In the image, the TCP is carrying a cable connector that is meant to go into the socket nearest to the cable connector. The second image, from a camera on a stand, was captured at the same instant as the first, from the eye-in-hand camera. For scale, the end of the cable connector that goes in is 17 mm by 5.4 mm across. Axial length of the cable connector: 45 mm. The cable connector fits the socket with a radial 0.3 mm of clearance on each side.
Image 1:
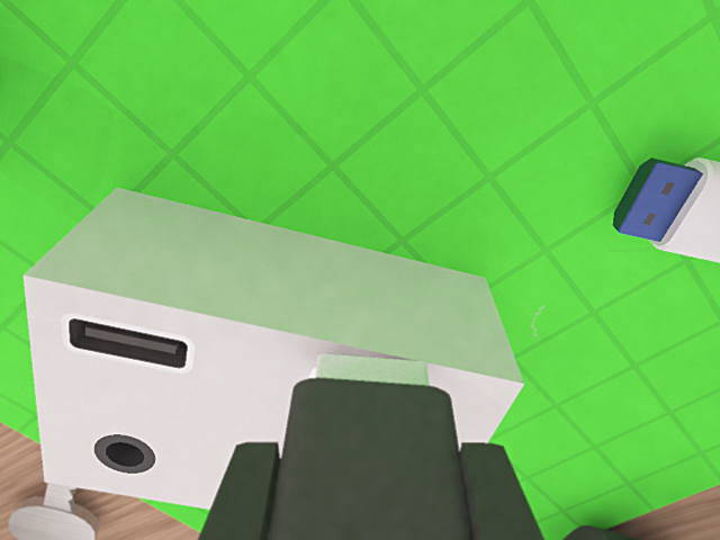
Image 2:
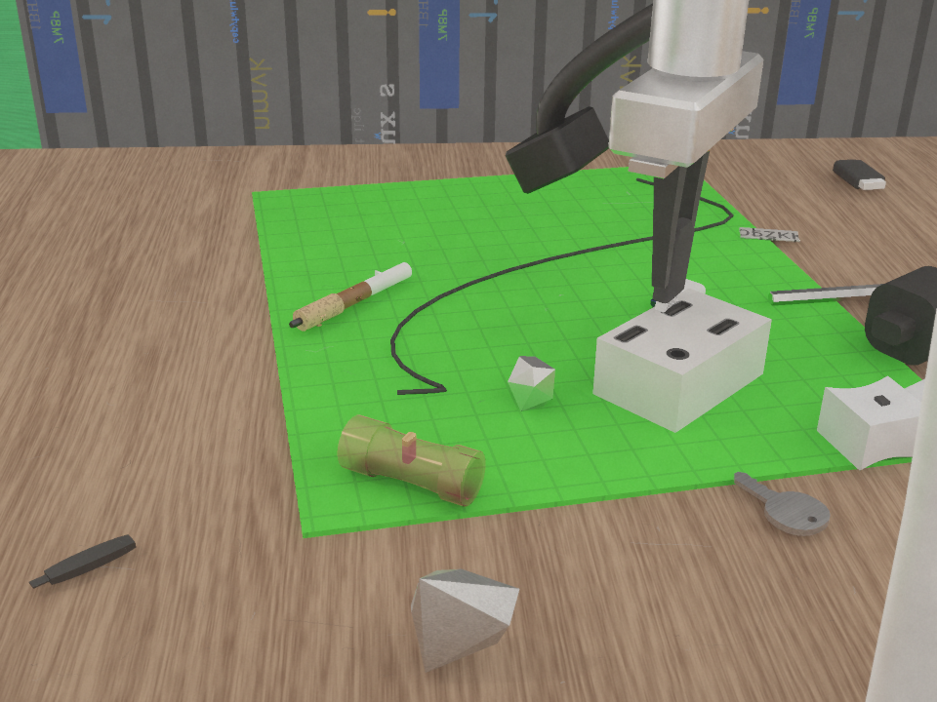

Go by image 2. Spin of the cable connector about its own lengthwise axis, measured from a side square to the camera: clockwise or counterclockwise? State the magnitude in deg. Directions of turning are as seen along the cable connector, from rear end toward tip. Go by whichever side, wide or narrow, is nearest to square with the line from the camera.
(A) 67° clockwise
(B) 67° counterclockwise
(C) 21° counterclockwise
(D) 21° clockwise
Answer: D
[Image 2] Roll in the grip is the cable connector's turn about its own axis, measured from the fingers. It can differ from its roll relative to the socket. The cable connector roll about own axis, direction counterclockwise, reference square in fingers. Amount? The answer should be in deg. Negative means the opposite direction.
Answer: -5
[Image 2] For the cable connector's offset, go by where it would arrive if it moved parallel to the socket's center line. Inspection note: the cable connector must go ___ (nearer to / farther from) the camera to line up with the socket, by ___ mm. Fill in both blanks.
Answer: Nearer to, 2.3 mm
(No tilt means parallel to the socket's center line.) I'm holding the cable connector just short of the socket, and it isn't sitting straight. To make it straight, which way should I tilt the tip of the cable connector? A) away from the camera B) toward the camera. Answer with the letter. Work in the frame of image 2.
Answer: B
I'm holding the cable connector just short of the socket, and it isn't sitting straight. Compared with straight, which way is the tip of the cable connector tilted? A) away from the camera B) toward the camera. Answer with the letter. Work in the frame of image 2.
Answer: A
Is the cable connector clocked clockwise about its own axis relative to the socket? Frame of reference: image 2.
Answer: no
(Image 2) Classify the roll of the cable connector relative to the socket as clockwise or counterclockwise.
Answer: counterclockwise
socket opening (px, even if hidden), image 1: (367, 392)
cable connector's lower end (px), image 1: (371, 368)
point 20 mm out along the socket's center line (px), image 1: (367, 506)
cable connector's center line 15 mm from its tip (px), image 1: (370, 452)
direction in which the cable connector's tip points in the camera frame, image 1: [0.02, -0.59, 0.81]
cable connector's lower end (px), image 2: (666, 304)
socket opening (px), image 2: (676, 308)
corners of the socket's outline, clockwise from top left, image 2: (661, 312), (681, 300), (691, 304), (671, 316)
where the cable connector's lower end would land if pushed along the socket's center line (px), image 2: (666, 305)
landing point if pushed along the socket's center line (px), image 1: (371, 366)
